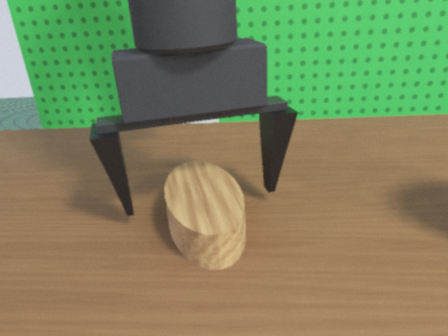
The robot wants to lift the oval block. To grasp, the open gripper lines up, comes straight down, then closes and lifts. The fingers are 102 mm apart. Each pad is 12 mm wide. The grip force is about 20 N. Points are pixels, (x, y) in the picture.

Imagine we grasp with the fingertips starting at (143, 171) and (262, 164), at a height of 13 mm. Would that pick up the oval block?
No.
